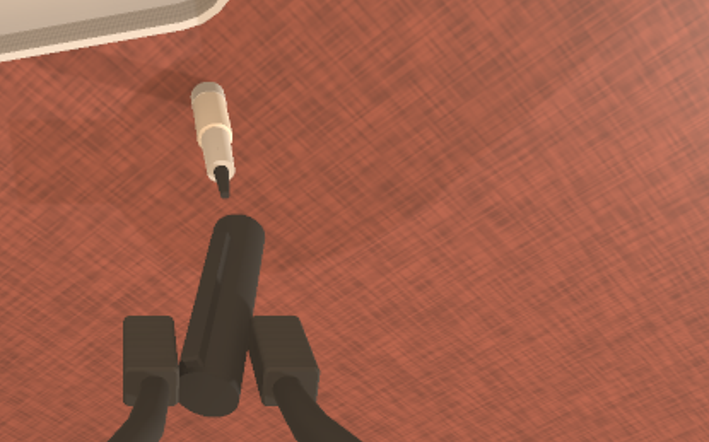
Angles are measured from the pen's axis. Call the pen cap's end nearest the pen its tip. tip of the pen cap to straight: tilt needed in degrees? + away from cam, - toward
-5°
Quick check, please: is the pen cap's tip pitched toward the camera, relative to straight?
No
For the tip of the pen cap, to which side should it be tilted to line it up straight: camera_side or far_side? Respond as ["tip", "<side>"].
["tip", "camera_side"]
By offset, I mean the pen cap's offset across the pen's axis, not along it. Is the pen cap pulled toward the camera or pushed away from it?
pulled
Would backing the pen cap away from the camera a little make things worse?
No
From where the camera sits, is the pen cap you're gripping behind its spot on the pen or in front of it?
In front
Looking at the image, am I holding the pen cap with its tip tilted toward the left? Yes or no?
No
